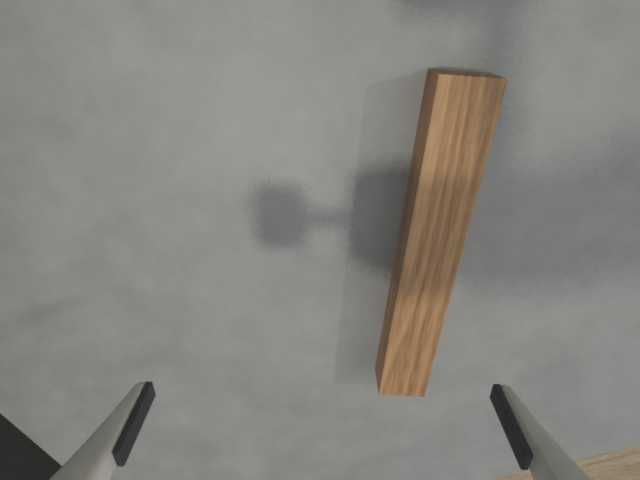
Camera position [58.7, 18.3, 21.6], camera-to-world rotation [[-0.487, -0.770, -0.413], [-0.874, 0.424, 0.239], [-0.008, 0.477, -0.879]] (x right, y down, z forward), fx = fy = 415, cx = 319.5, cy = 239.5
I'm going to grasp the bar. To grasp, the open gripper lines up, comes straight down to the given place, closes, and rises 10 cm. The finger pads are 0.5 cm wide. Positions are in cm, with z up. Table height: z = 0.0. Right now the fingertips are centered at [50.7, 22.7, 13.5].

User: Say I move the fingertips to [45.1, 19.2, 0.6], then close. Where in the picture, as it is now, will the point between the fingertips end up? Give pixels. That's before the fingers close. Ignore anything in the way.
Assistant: [421, 252]

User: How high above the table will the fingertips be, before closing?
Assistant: 0.6 cm

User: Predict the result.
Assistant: It's held firmly, and lifts cleanly.
